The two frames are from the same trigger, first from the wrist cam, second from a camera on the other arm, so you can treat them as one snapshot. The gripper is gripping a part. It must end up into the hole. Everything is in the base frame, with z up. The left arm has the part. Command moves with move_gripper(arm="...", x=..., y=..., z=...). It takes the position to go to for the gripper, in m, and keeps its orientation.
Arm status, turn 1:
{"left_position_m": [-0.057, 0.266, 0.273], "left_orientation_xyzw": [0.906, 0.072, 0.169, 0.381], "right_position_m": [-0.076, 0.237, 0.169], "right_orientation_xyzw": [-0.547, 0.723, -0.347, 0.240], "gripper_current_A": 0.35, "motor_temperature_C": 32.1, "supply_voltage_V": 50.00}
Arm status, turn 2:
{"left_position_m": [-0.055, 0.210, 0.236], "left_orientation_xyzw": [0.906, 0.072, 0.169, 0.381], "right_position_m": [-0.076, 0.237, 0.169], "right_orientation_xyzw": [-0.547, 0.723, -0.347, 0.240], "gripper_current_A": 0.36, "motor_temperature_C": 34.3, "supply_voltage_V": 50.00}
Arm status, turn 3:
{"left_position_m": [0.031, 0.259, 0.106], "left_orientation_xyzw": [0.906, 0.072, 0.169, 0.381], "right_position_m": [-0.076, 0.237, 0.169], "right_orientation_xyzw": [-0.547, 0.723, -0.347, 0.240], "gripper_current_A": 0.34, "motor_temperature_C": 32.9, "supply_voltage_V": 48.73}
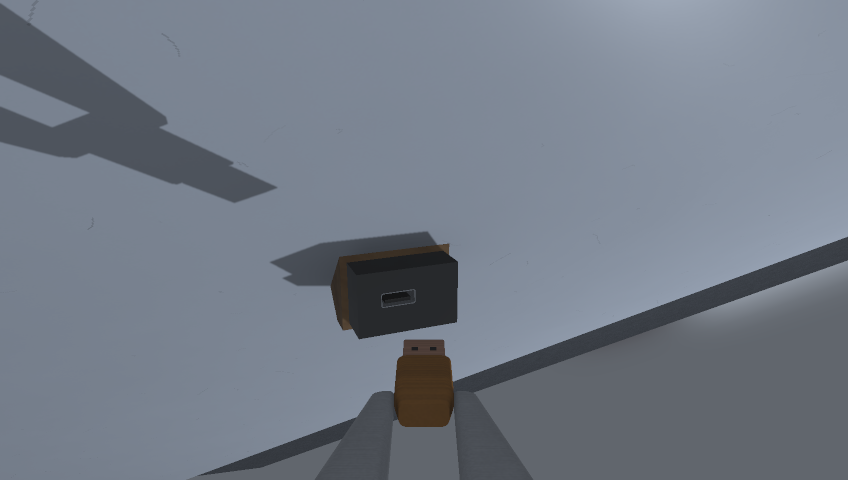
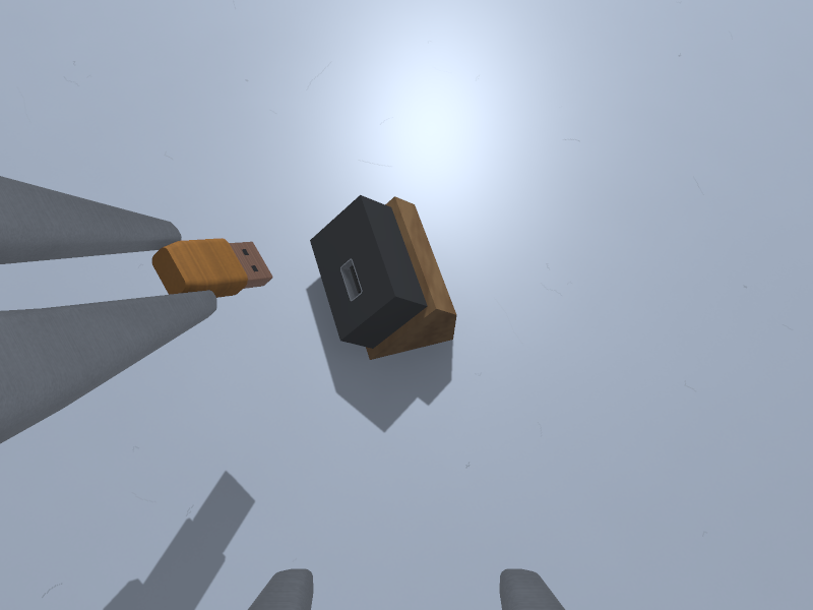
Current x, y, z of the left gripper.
[0.031, 0.259, 0.106]
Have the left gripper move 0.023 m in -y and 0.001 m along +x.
move_gripper(arm="left", x=0.032, y=0.236, z=0.106)
